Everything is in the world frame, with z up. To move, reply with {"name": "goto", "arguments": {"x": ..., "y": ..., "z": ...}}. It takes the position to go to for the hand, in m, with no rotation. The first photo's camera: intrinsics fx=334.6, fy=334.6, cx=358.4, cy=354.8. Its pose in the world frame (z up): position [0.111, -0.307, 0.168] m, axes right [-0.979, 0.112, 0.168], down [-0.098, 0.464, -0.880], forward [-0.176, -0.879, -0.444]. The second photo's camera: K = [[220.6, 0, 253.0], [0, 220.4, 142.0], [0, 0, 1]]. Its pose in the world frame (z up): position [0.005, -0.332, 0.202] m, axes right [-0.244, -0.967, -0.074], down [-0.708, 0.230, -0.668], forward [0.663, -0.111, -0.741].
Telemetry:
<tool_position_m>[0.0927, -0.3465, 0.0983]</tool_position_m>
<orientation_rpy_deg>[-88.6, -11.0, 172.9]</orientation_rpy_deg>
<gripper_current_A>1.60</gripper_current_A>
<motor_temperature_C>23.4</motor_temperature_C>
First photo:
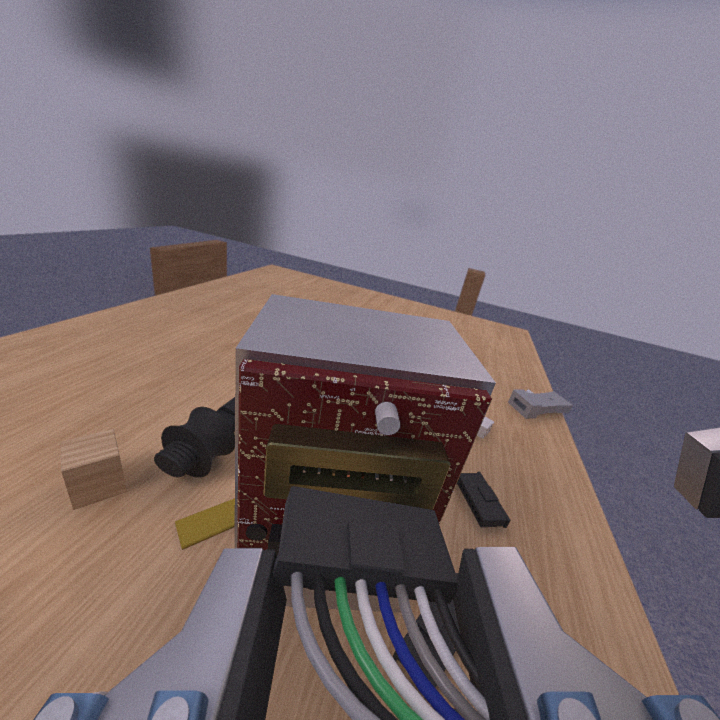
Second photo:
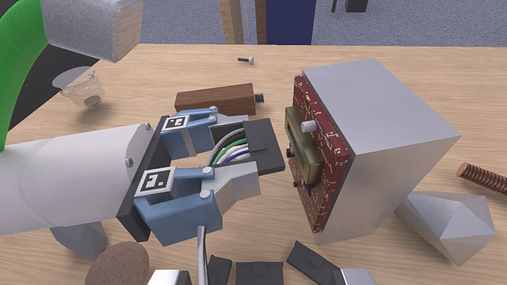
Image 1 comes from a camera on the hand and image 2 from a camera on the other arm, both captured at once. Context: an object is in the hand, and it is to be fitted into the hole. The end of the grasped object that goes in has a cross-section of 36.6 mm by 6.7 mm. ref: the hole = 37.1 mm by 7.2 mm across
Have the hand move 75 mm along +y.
{"name": "goto", "arguments": {"x": 0.0927, "y": -0.2715, "z": 0.0983}}
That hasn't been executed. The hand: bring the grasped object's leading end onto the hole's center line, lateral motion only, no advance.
{"name": "goto", "arguments": {"x": 0.0933, "y": -0.3465, "z": 0.0938}}
